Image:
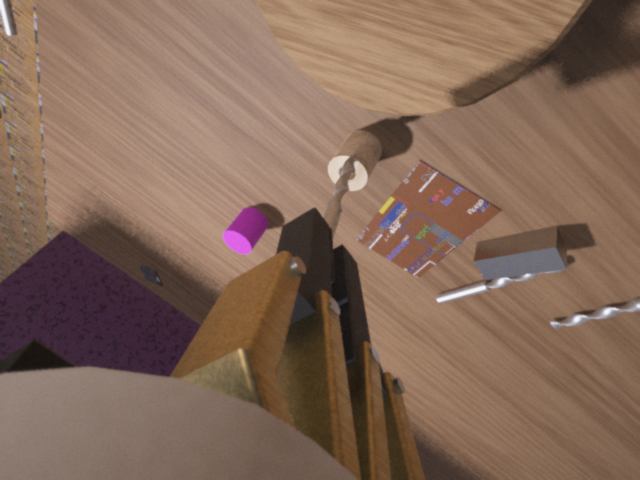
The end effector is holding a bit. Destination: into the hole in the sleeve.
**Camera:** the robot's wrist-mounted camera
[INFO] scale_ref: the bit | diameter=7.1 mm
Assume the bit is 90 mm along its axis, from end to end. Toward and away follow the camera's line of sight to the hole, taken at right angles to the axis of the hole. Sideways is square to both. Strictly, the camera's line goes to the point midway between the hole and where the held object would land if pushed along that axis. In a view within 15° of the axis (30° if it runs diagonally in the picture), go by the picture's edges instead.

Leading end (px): (352, 158)
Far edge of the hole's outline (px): (344, 179)
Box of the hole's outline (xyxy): [339, 166, 355, 180]
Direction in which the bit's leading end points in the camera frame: [0.23, -0.62, 0.75]
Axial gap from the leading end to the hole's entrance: 0.9 mm
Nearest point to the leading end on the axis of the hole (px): (346, 174)
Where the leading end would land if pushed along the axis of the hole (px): (353, 157)
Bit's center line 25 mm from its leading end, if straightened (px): (334, 187)

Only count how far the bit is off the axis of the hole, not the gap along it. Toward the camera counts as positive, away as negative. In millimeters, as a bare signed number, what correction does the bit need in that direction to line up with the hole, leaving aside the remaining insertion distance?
-11.4

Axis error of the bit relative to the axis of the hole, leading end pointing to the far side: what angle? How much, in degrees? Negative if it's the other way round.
11

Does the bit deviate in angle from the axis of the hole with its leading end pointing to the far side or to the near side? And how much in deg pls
Far side, 11 degrees
